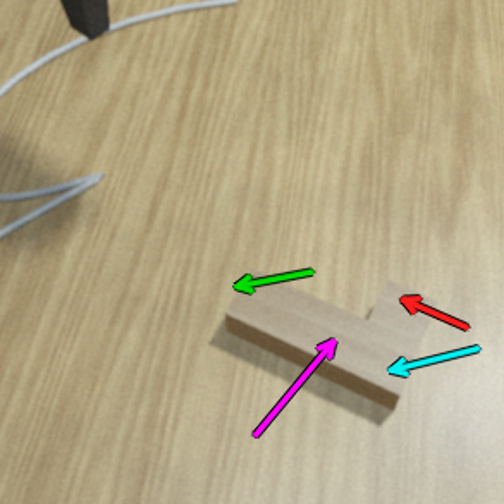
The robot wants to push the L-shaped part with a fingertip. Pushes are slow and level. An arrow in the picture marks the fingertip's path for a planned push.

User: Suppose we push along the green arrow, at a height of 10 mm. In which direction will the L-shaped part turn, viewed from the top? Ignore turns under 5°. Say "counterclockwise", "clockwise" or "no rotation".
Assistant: counterclockwise

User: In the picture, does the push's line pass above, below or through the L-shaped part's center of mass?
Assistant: Above it

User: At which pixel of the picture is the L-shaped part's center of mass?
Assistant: (338, 333)

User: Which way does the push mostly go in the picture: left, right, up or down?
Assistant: left

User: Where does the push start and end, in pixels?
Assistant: From (311, 272) to (236, 286)
